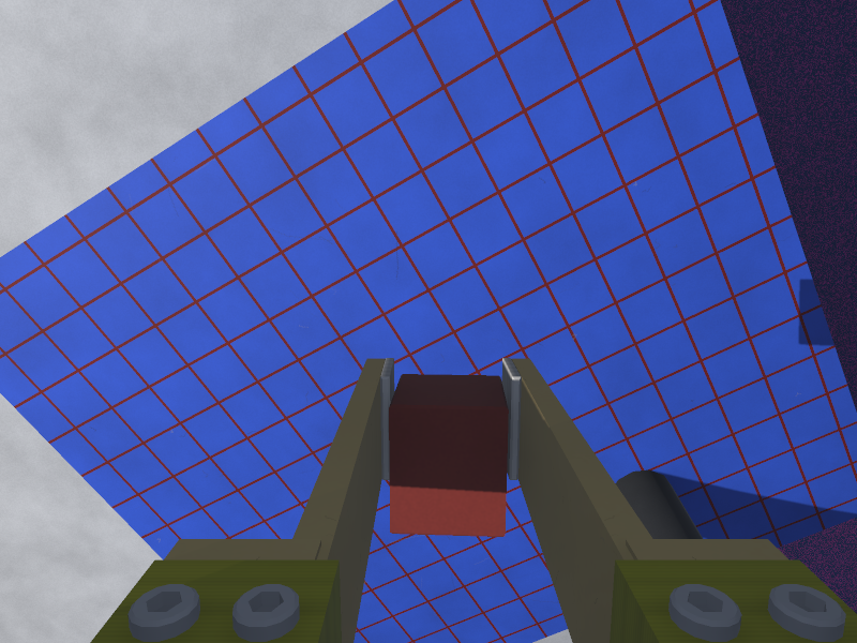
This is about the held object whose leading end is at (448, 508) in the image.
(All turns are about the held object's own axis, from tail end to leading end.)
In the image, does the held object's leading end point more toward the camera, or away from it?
away

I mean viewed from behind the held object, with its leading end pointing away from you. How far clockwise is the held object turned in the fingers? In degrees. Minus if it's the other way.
3
